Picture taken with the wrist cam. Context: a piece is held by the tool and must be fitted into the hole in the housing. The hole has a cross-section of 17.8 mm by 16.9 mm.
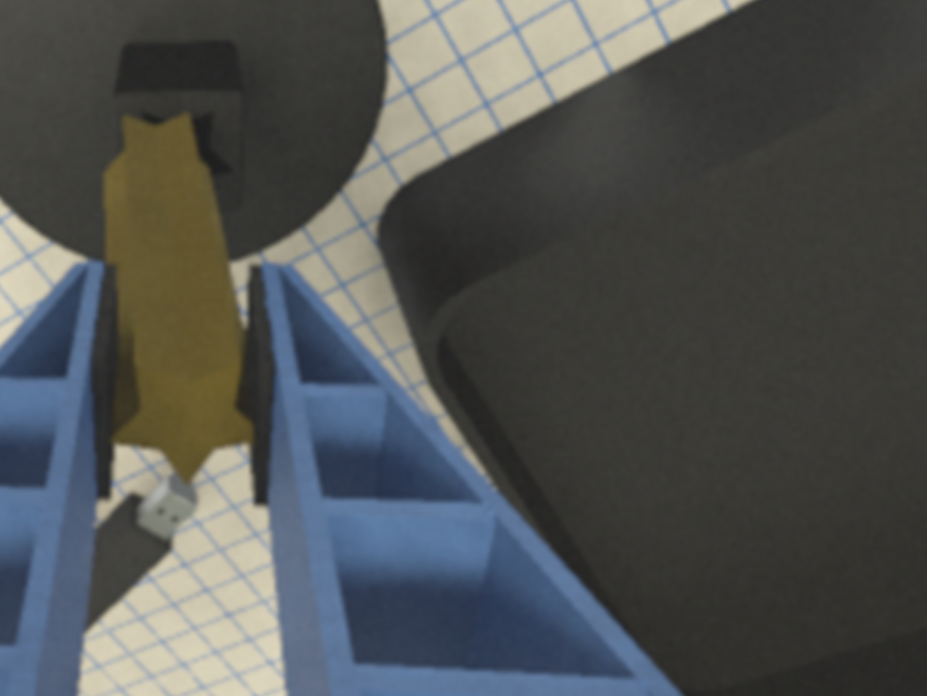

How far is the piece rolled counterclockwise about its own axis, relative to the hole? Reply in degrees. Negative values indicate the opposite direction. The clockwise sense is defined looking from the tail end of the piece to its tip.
0
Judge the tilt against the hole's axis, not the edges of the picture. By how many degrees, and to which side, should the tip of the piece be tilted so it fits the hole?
4° to the right
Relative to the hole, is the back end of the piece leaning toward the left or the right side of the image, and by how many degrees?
Toward the right side, 4 degrees
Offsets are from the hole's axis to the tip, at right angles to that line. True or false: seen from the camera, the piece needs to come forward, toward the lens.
False
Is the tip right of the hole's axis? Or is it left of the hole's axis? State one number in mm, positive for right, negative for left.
-3
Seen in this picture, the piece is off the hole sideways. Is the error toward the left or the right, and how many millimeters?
Toward the left, 3 mm
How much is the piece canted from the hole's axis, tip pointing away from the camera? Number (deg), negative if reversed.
0
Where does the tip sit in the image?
(156, 154)
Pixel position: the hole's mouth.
(178, 155)
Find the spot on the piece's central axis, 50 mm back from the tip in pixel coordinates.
(178, 339)
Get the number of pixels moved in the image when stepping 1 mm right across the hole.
6.4
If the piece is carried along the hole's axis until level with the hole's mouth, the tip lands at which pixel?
(156, 147)
